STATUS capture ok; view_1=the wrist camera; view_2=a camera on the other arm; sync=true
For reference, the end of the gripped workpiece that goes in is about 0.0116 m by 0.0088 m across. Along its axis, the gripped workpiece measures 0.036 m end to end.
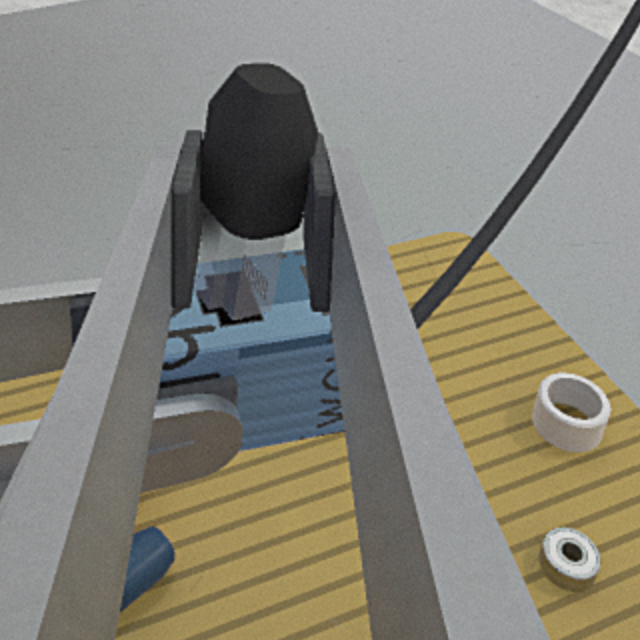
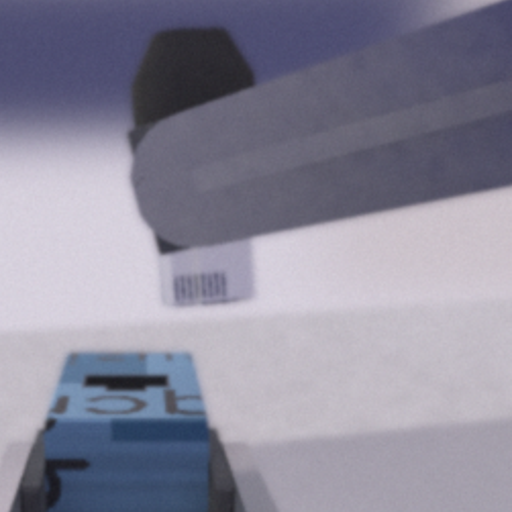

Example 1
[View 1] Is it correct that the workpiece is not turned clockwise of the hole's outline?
Yes
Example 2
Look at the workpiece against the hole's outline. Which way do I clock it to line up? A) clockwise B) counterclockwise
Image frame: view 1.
A
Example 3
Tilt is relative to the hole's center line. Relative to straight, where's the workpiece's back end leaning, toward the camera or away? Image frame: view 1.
It's leaning away from the camera.
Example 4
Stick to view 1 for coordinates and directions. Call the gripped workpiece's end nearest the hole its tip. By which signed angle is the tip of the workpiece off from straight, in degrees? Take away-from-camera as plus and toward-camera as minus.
-7°
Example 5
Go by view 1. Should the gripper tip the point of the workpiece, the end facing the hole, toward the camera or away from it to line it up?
Away from it
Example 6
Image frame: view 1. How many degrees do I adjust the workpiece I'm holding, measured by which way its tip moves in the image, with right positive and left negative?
5°
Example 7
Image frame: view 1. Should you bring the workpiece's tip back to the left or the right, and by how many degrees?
The right, 5°
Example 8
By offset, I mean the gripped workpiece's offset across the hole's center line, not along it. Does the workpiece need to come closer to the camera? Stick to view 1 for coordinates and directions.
No.
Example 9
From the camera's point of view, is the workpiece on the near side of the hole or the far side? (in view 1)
The near side.
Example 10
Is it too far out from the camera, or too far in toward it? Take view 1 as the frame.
Too far in toward the camera, 11.9 mm.
